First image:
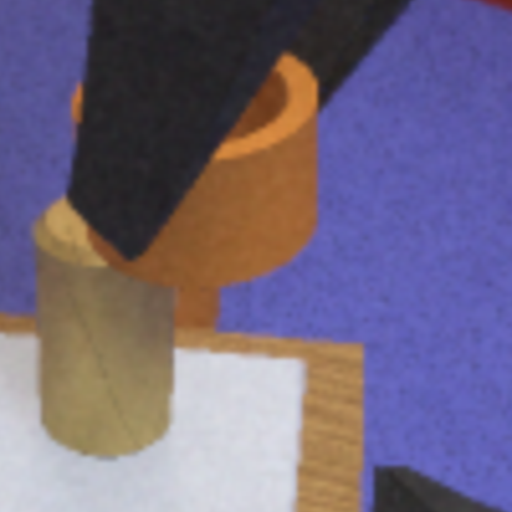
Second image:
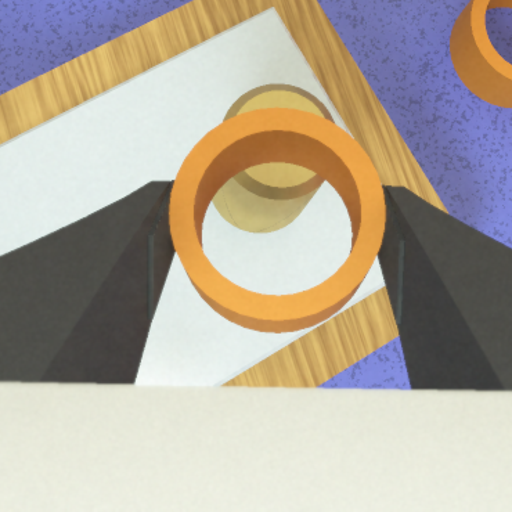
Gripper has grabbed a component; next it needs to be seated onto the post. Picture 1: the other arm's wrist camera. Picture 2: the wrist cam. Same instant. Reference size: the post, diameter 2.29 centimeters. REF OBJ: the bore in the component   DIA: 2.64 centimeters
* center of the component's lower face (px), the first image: (201, 219)
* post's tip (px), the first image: (105, 218)
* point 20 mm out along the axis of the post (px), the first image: (105, 101)
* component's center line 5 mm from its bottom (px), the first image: (199, 191)
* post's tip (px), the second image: (280, 138)
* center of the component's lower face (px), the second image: (277, 235)
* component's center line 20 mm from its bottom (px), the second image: (277, 211)
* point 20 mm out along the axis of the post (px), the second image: (295, 108)
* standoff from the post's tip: 7.7 mm
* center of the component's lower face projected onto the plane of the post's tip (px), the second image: (272, 241)
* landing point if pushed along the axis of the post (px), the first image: (199, 263)
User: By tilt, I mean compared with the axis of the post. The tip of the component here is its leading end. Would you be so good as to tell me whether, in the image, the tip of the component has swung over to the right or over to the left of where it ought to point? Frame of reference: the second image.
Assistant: It has swung 7° over to the right.
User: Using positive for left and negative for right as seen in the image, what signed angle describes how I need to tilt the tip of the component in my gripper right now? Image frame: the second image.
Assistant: 7°
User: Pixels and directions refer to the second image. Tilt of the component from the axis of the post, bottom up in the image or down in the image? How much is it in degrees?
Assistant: down, 1°
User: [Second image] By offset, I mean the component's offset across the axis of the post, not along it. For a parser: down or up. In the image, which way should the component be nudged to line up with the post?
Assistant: up
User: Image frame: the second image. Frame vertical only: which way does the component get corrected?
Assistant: Toward the top
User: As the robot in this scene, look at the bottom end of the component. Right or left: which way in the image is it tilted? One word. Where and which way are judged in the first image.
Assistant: right
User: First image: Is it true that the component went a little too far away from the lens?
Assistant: No
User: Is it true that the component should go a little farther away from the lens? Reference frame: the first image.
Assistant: Yes
